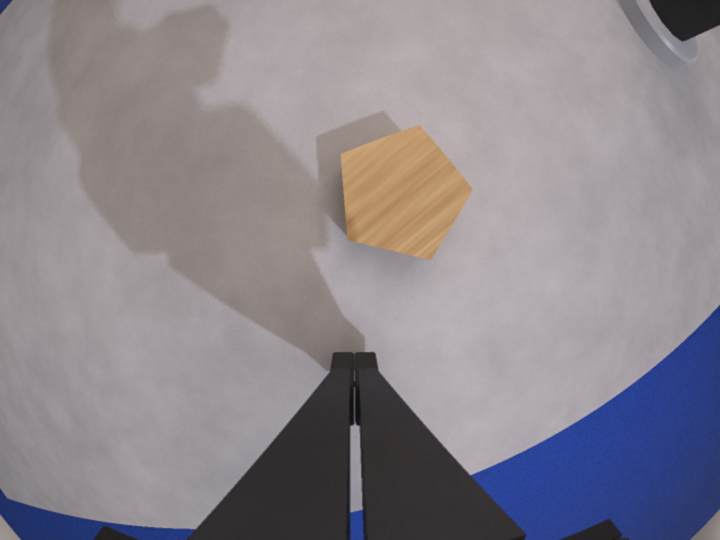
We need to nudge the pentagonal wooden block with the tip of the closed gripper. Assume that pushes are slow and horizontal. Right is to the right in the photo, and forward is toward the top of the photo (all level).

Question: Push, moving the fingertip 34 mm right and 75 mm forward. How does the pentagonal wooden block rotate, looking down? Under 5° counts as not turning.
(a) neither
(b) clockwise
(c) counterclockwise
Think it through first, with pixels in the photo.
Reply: The push goes from (354, 370) to (431, 205).
In the photo, it goes mostly up.
The center of mass is at (399, 195).
The push's line passes right of the center of mass.
Pushing up, right of the center of mass, turns it counterclockwise.
Answer: c
